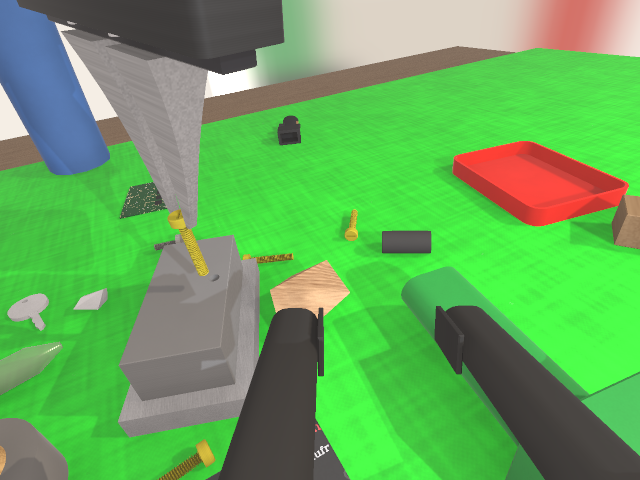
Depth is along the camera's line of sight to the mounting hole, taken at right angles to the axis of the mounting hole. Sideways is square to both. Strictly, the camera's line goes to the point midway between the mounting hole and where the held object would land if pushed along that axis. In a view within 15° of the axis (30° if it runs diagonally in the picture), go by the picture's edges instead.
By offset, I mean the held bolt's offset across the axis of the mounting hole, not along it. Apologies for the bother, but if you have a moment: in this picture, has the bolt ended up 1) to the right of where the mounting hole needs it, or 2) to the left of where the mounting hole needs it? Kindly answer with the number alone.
2

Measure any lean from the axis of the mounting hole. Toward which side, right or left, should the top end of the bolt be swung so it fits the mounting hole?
right

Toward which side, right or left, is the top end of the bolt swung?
left

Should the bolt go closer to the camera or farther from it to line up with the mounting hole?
Farther

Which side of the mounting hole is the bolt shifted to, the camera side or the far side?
The camera side, 8.7 mm.

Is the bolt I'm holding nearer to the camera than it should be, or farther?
It's nearer than it should be.
